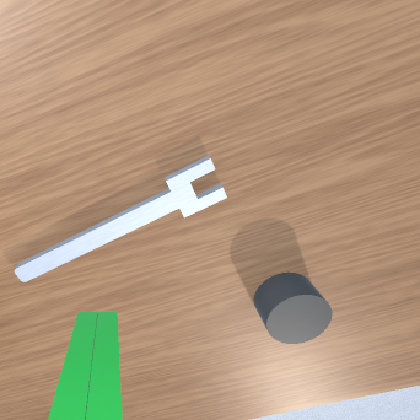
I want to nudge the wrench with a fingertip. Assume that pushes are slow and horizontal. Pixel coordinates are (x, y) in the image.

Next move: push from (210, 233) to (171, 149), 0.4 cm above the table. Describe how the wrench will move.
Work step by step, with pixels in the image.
In the image, it goes mostly up.
The center of mass is at (119, 224).
The push's line passes right of the center of mass.
Pushing up, right of the center of mass, turns it counterclockwise.
Answer: It slides, and turns counterclockwise by about 30° (seen from above).
